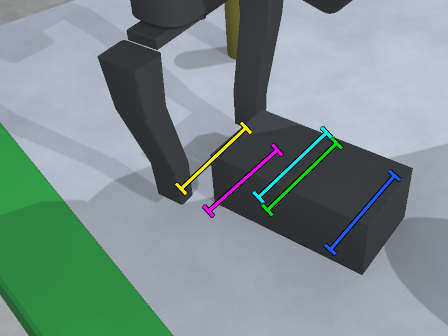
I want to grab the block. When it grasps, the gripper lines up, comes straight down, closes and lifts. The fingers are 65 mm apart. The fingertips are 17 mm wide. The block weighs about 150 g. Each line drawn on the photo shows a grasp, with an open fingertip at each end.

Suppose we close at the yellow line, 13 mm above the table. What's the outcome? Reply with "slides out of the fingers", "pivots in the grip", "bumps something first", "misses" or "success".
misses
